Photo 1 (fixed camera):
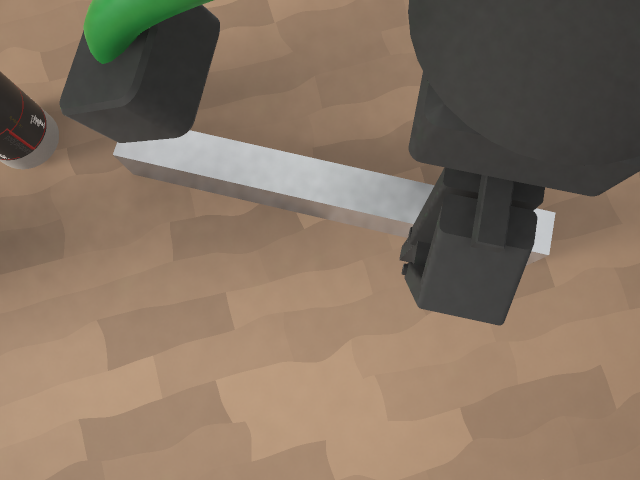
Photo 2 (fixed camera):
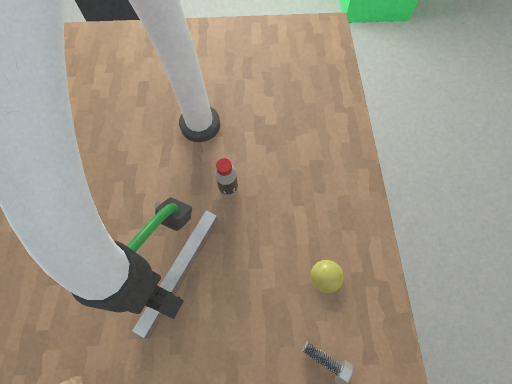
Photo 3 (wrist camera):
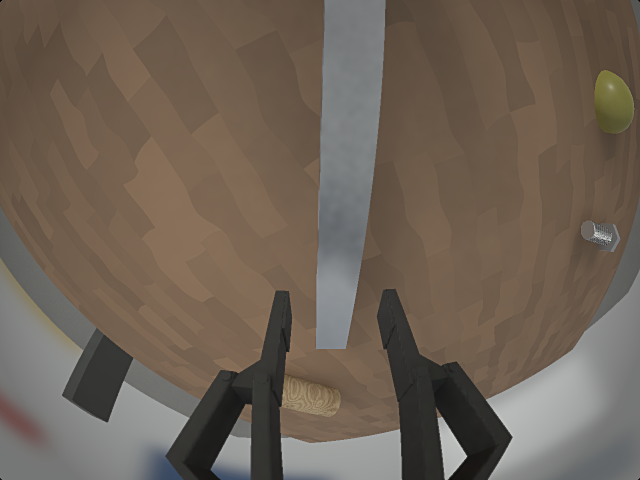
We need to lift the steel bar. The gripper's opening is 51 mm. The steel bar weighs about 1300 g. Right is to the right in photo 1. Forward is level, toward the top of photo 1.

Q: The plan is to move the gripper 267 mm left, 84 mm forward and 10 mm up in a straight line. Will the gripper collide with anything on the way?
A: Yes.
